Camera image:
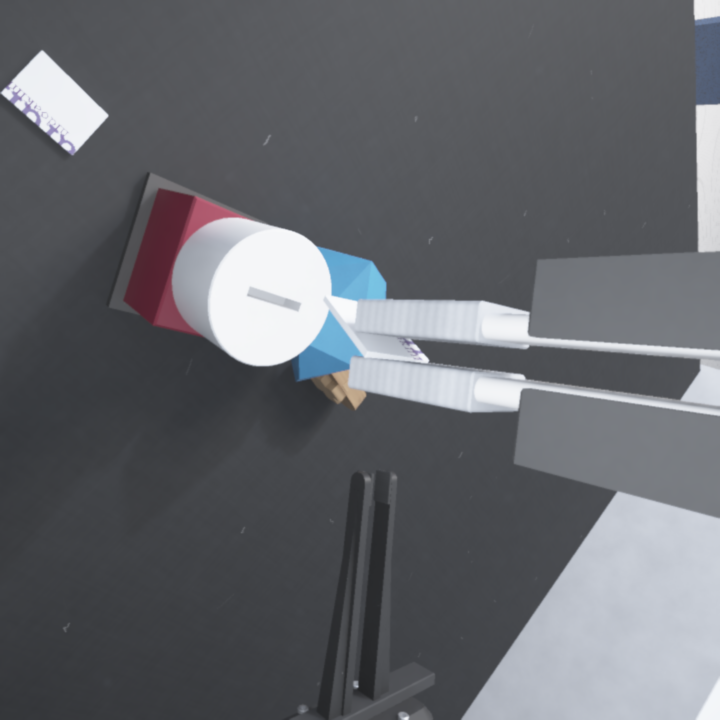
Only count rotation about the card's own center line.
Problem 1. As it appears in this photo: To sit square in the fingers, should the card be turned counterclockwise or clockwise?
counterclockwise
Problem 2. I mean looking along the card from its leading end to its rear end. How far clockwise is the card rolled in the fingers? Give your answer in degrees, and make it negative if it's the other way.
-2.6
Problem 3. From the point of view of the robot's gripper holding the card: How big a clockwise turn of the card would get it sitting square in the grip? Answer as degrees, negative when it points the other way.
-2.6
